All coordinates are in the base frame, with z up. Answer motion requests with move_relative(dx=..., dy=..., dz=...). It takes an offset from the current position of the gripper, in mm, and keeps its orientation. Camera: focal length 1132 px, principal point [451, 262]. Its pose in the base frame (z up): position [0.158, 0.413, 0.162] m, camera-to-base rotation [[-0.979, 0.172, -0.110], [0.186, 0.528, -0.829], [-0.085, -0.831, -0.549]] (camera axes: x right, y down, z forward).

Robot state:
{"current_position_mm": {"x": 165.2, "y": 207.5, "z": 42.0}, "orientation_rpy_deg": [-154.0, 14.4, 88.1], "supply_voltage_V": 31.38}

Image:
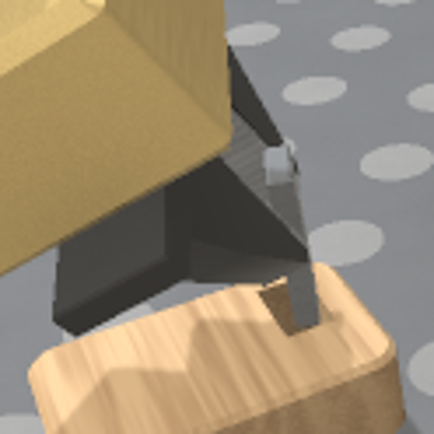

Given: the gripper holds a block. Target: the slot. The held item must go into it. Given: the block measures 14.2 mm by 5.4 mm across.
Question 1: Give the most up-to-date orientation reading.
[-154.0, 14.4, 88.1]
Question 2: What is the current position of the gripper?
{"x": 165.2, "y": 207.5, "z": 42.0}
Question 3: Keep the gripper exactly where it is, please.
move_relative(dx=0.0, dy=0.0, dz=0.0)
